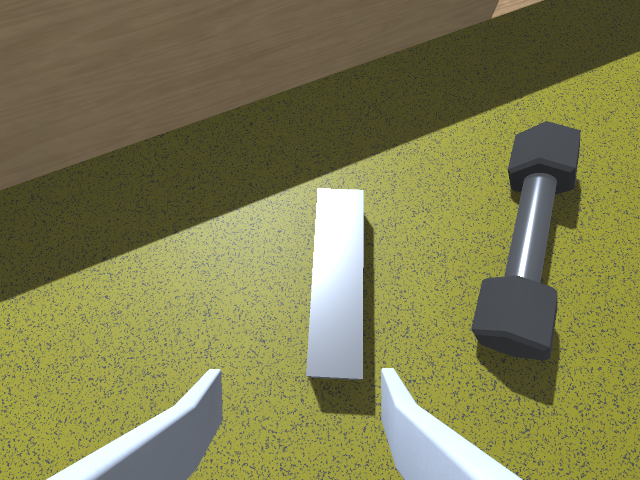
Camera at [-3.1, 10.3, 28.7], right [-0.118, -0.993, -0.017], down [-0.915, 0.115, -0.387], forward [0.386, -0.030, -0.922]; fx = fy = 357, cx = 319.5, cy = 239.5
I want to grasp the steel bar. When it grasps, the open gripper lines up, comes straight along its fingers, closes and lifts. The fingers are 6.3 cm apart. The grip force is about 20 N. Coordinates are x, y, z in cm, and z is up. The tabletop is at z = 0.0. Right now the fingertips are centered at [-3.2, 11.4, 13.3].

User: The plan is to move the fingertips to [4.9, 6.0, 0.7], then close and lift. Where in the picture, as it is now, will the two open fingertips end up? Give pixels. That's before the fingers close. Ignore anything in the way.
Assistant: [328, 277] and [405, 276]

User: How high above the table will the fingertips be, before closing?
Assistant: 0.7 cm

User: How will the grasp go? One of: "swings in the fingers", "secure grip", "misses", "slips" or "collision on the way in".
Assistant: collision on the way in

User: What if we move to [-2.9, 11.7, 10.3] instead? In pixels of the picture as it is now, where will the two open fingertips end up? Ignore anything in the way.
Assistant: [230, 387] and [363, 386]

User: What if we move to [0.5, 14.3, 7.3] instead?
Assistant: [198, 331] and [304, 331]

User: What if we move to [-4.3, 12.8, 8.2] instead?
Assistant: [220, 420] and [342, 420]

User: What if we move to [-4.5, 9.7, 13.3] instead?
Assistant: [265, 425] and [429, 425]
